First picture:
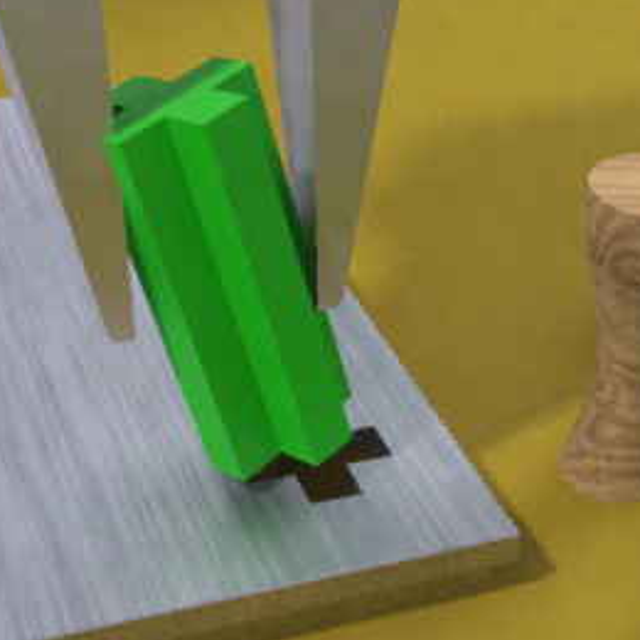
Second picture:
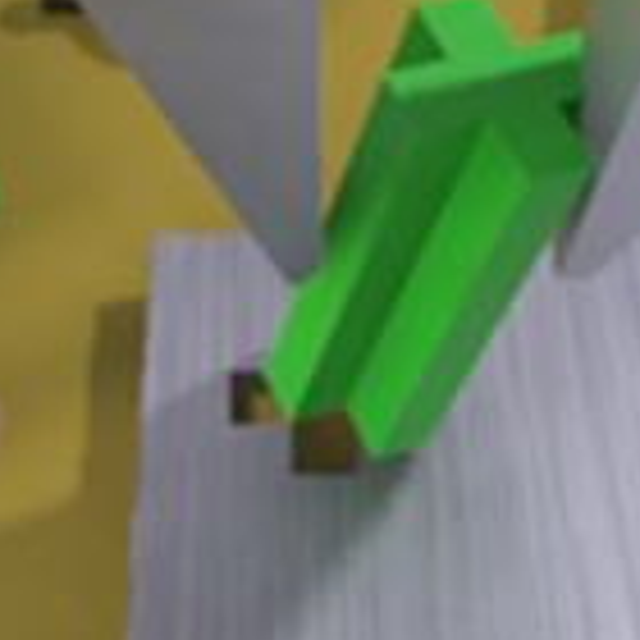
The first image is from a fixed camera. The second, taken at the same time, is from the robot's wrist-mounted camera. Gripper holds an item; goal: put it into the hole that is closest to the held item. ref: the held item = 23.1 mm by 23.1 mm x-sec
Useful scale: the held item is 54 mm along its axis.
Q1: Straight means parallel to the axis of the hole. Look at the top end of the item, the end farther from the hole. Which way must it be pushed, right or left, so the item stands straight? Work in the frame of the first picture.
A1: Right
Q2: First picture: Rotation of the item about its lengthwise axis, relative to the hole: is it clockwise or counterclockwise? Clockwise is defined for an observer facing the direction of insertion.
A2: Counterclockwise
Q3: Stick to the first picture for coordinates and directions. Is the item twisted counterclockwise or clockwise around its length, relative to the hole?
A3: Counterclockwise
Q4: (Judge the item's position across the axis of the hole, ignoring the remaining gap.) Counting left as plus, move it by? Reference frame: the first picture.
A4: -4.4 mm
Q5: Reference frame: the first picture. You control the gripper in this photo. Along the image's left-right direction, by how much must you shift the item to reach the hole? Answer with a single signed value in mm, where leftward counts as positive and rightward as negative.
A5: -4.4 mm
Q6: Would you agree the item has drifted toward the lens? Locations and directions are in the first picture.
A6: Yes
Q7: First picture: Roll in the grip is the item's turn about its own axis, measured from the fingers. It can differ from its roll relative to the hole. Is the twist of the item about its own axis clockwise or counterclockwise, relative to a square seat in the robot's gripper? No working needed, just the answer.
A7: Counterclockwise
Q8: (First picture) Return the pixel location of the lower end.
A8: (282, 430)
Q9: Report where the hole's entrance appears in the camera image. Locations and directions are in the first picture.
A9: (311, 454)
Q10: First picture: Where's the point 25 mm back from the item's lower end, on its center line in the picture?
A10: (234, 289)
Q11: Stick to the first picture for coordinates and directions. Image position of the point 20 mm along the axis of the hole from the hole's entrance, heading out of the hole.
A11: (312, 343)
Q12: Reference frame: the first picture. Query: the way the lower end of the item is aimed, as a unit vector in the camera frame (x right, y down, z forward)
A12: [0.21, 0.75, 0.63]
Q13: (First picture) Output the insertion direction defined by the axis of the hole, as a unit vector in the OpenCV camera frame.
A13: [-0.05, 0.77, 0.63]
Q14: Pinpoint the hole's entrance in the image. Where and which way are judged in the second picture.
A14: (322, 395)
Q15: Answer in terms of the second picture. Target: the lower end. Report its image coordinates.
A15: (359, 371)
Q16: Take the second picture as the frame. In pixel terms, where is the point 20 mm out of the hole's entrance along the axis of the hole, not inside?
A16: (320, 292)
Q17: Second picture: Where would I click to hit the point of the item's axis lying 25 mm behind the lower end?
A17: (417, 253)
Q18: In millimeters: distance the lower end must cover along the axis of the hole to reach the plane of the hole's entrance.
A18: 5.2 mm
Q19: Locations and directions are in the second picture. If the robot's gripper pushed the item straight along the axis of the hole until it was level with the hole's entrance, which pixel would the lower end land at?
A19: (359, 396)
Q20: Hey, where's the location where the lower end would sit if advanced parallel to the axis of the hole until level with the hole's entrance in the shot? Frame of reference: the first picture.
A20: (282, 458)
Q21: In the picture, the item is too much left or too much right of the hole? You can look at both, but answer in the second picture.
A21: Too much right
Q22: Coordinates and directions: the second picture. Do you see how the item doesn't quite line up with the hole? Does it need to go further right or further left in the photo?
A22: It needs to go further left.
